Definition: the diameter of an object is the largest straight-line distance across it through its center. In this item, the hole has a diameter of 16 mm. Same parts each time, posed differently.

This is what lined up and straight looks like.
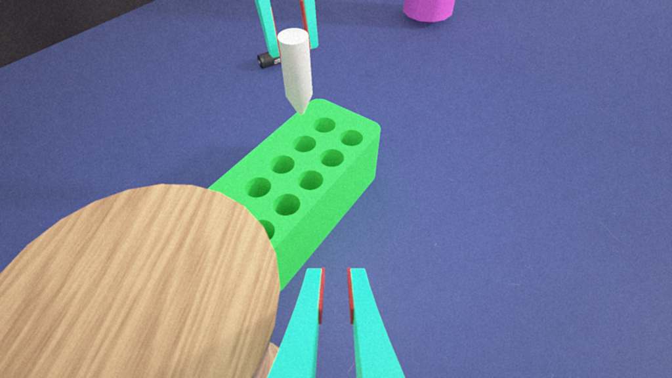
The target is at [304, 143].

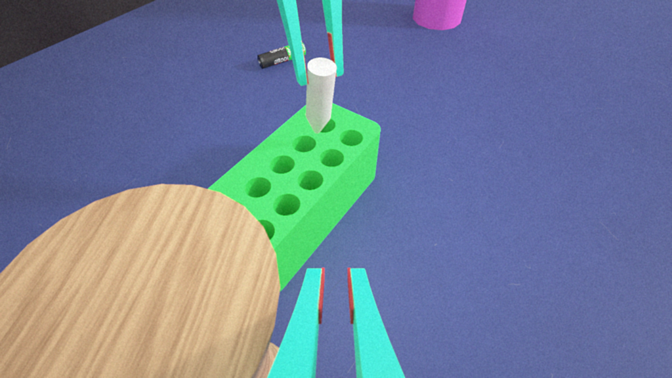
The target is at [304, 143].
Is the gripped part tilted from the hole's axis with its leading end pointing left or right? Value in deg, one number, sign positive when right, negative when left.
-6
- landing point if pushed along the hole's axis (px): [317, 142]
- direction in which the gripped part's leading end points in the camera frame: [-0.10, 0.58, 0.81]
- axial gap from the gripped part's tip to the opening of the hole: 10.4 mm

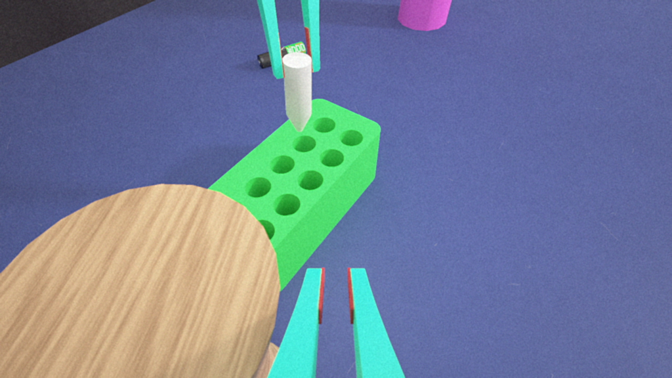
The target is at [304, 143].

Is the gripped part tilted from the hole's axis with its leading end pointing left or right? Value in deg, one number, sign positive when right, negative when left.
-4
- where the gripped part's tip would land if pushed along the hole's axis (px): [301, 143]
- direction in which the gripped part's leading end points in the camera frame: [-0.05, 0.64, 0.77]
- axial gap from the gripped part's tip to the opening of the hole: 12.4 mm

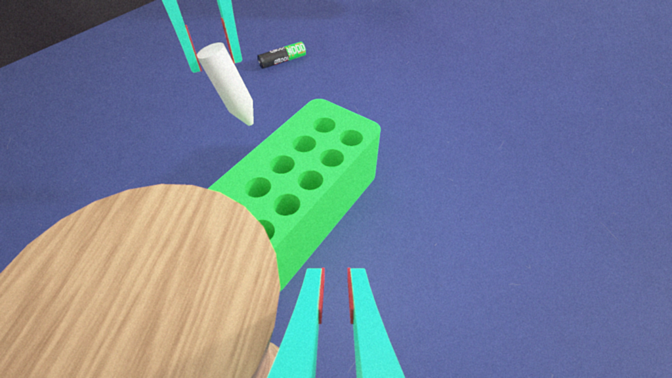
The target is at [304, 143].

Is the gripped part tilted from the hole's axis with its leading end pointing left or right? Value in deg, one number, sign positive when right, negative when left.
14
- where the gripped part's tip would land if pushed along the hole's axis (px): [256, 146]
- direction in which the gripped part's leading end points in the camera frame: [0.26, 0.66, 0.71]
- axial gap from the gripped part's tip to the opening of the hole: 19.8 mm

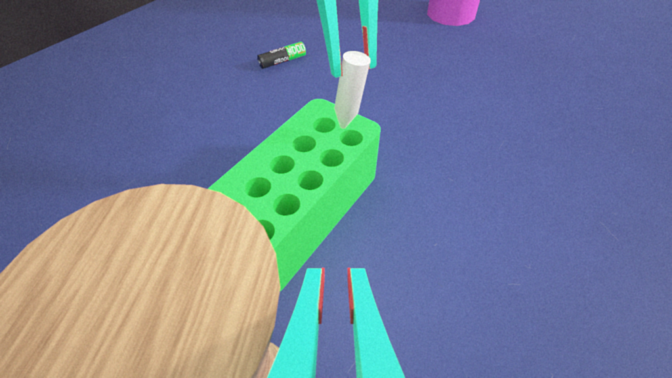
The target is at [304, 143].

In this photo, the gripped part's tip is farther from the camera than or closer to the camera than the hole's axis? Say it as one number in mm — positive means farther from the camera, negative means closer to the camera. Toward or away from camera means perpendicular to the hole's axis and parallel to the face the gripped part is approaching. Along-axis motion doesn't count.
5.8

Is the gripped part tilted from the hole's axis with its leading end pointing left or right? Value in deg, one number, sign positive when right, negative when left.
-9
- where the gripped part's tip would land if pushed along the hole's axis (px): [342, 136]
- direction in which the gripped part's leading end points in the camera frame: [-0.15, 0.66, 0.74]
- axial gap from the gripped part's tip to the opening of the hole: 8.2 mm

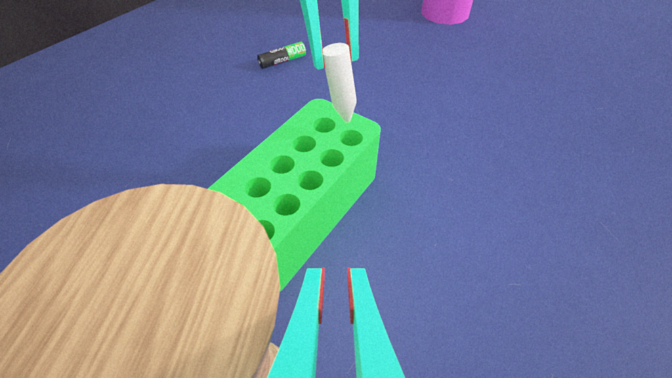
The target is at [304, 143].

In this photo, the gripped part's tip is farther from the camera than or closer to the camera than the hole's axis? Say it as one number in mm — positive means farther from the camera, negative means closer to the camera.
8.8

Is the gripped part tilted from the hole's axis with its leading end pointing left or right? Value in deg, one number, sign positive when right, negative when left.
9
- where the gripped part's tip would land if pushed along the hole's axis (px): [347, 133]
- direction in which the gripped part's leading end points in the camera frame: [0.17, 0.69, 0.70]
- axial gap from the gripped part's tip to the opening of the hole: 10.8 mm

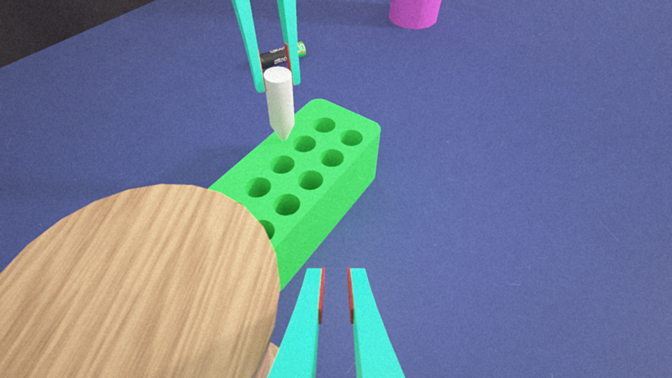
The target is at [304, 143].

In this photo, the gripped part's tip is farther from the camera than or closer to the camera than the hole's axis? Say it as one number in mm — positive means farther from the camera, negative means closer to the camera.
4.8

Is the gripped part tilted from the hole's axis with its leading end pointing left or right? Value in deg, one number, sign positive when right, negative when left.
-3
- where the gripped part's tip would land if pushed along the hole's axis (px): [284, 141]
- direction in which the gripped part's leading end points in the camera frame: [-0.04, 0.63, 0.78]
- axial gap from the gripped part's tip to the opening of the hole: 2.1 mm

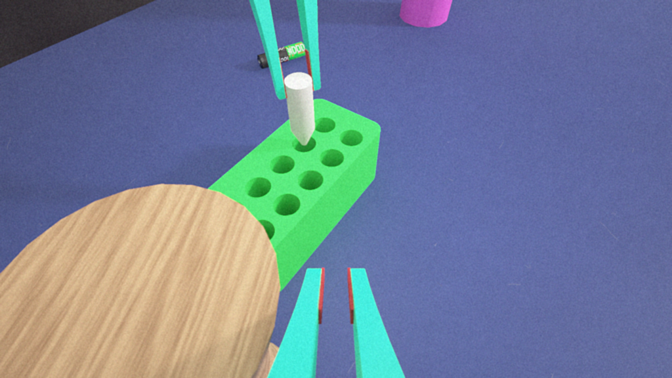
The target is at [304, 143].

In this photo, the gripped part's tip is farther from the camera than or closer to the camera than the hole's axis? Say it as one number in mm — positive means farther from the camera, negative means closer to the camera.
-0.1

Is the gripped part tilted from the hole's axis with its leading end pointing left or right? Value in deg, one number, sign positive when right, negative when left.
0
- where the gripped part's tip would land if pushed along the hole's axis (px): [304, 143]
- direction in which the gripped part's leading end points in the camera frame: [0.00, 0.61, 0.79]
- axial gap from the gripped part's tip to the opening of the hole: 0.5 mm
